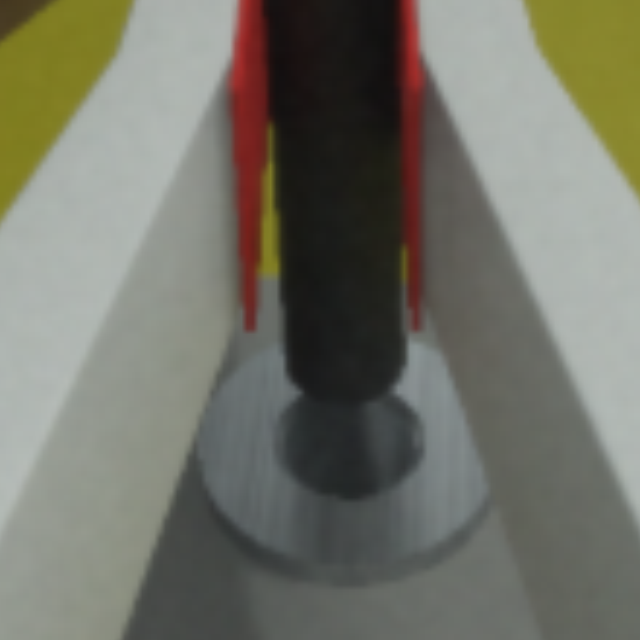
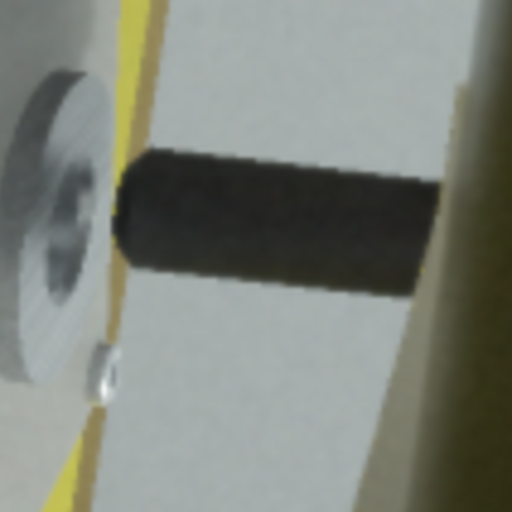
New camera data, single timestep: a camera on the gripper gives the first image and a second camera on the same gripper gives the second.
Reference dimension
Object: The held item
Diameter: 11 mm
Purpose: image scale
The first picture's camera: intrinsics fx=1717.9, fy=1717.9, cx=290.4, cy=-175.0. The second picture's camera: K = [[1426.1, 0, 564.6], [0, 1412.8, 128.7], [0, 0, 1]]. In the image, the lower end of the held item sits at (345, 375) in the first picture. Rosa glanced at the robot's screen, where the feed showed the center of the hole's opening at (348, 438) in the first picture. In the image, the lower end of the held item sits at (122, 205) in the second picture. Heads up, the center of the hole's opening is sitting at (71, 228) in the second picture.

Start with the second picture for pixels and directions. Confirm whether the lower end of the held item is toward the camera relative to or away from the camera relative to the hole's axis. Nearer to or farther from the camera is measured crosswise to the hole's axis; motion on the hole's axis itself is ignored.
away
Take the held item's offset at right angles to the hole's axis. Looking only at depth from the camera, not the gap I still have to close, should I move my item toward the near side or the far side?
Toward the near side.
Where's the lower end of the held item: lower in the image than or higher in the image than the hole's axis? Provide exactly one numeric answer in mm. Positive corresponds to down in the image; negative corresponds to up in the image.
-2.5
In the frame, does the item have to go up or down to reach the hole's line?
It has to go down in the frame.
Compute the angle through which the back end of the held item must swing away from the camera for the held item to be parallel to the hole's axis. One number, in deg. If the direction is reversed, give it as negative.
0
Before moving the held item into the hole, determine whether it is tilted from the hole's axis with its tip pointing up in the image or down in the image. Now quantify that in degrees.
down, 1°
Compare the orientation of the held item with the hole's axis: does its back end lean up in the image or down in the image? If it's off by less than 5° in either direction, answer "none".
none
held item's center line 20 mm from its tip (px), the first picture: (338, 197)
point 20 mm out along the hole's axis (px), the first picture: (343, 264)
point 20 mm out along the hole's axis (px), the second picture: (307, 258)
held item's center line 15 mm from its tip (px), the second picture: (294, 225)
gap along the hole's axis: 3.1 mm
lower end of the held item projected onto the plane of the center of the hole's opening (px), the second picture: (87, 201)
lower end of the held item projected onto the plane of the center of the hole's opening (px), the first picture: (346, 400)
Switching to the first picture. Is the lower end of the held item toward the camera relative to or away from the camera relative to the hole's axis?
away
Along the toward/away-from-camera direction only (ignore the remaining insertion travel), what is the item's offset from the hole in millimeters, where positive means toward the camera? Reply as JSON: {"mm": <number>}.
{"mm": -4.5}
